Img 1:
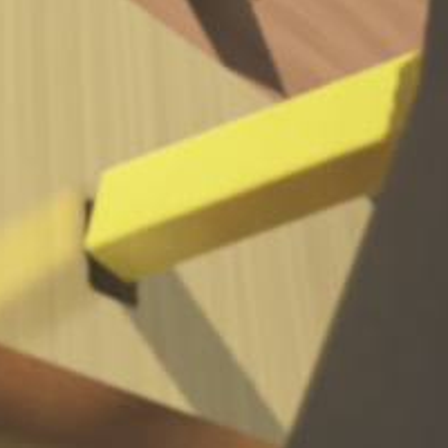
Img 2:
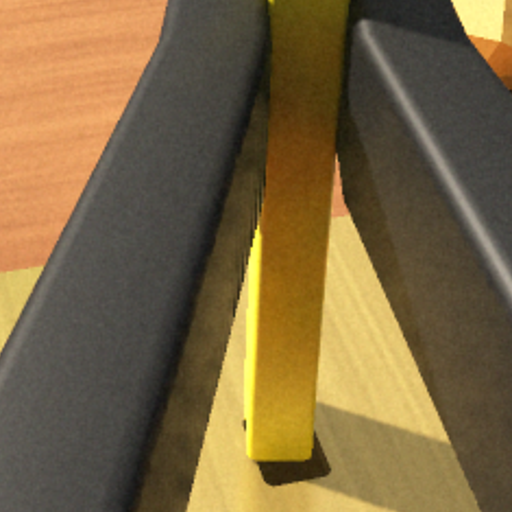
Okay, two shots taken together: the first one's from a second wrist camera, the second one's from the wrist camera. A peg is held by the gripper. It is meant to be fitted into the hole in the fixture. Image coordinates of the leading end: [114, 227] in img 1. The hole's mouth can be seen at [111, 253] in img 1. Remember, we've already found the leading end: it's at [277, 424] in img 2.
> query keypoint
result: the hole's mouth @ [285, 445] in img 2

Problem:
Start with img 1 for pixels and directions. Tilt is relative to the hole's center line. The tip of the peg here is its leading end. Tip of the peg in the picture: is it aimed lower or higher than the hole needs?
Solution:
higher
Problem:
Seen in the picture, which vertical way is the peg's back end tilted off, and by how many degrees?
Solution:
Down, 5°
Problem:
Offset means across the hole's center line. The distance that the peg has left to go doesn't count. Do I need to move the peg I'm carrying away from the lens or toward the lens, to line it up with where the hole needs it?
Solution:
I need to move it toward the lens.
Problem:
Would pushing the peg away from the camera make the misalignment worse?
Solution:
Yes
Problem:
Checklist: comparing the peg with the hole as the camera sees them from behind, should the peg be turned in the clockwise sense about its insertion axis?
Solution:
No
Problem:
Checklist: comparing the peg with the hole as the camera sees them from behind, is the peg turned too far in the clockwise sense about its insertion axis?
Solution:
Yes
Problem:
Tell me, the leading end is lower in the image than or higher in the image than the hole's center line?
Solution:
higher
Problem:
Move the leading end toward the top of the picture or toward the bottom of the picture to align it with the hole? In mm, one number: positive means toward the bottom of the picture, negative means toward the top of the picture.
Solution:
2.0
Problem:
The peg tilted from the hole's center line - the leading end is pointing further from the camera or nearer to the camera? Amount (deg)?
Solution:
4° further
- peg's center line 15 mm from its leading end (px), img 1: [255, 174]
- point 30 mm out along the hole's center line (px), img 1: [398, 111]
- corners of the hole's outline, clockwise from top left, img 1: [83, 195], [133, 220], [139, 311], [87, 288]
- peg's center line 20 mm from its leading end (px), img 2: [286, 280]
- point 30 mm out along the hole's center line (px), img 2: [289, 195]
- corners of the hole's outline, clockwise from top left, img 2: [240, 417], [304, 405], [333, 475], [266, 488]
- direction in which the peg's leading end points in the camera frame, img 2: [0.00, 0.81, 0.59]
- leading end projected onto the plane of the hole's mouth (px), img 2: [277, 429]
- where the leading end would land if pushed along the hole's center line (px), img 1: [108, 230]
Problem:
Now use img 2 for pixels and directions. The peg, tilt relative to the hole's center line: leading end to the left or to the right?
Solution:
left
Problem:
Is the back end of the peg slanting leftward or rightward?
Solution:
It slants rightward.
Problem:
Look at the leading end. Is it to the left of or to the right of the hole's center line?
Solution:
left
